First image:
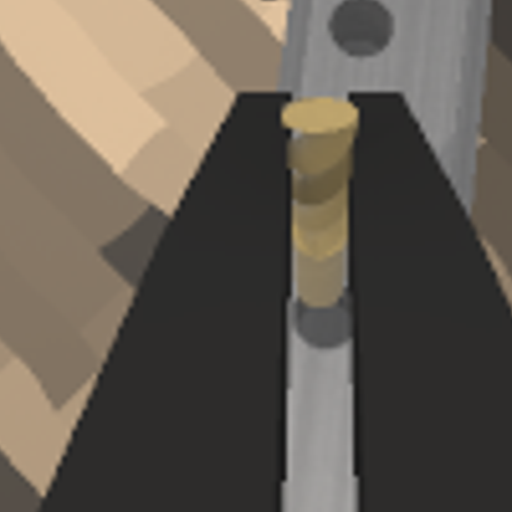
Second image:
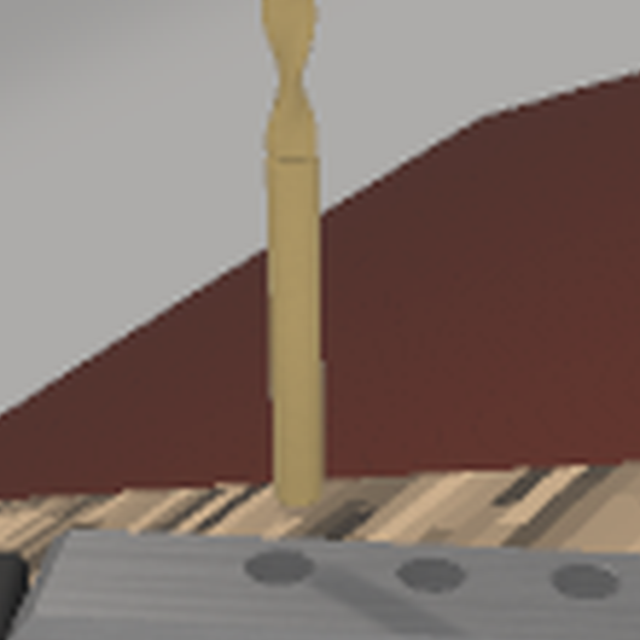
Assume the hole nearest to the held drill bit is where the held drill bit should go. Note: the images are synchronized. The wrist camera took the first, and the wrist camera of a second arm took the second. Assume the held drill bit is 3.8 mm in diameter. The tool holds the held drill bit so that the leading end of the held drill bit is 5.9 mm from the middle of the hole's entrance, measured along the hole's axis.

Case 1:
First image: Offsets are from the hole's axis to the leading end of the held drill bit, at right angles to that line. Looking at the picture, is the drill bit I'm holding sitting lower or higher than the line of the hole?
higher

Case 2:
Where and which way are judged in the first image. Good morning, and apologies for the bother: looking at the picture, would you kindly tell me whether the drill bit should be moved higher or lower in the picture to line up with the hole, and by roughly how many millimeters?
Lower, by 1.6 mm

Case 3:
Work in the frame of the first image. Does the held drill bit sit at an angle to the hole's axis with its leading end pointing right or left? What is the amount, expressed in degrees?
0°

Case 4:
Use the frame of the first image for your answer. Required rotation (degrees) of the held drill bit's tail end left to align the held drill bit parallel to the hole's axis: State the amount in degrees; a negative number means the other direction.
0
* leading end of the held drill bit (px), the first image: (319, 284)
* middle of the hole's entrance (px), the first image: (326, 313)
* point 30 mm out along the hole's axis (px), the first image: (327, 261)
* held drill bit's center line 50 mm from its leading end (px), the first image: (319, 164)
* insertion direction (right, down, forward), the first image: [0.00, 0.39, 0.92]
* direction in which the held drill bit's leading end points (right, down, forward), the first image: [0.00, 0.39, 0.92]
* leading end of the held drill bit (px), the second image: (298, 498)
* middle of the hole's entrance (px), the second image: (280, 565)
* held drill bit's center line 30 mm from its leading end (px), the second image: (291, 131)
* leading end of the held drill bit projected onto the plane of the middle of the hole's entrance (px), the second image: (300, 562)
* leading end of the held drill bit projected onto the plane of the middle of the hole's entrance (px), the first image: (319, 293)
